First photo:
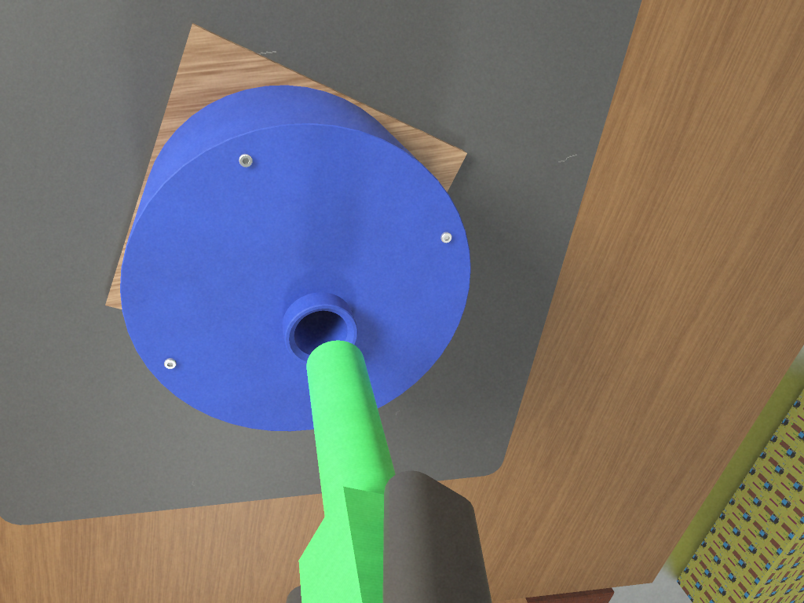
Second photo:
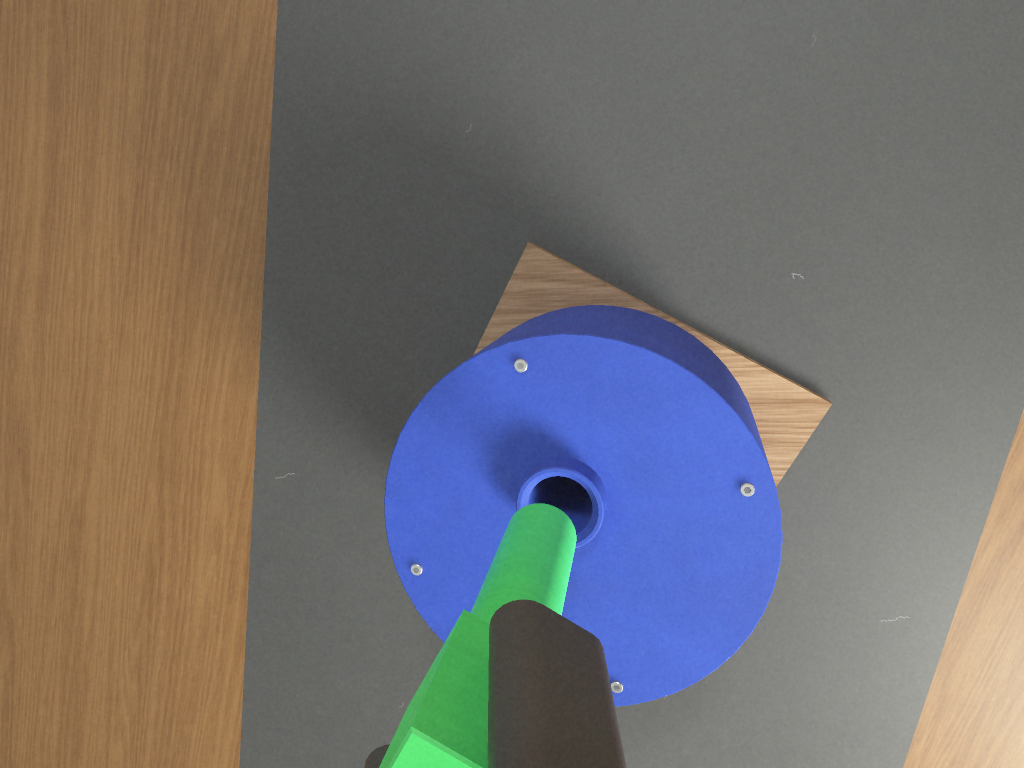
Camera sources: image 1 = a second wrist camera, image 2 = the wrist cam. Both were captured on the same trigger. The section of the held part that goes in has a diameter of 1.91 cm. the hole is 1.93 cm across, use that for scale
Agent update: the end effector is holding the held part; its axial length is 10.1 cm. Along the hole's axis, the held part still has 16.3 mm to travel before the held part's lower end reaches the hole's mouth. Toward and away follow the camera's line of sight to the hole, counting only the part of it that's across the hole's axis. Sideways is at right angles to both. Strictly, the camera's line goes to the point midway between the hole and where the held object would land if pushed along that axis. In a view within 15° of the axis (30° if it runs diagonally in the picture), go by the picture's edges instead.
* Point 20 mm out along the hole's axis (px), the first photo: (331,369)

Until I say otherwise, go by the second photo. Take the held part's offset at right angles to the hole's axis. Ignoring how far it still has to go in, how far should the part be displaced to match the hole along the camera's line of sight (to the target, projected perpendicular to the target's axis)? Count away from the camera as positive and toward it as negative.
-1.1 mm
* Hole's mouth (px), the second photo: (559,509)

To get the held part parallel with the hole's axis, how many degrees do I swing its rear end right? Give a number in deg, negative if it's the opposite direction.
-3

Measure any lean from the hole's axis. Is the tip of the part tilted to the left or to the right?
The tip is tilted to the left.
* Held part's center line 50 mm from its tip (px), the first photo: (356,471)
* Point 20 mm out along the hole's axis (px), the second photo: (546,538)
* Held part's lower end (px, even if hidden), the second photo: (542,532)

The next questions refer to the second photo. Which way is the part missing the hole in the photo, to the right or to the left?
It's missing it to the left.

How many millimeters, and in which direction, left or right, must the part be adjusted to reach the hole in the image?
1.6 mm, right
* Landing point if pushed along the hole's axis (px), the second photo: (552,510)
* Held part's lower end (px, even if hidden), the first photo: (335,361)
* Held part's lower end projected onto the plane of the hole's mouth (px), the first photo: (327,335)
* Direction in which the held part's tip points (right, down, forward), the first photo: [-0.21, -0.49, 0.85]
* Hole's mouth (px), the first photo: (322,336)
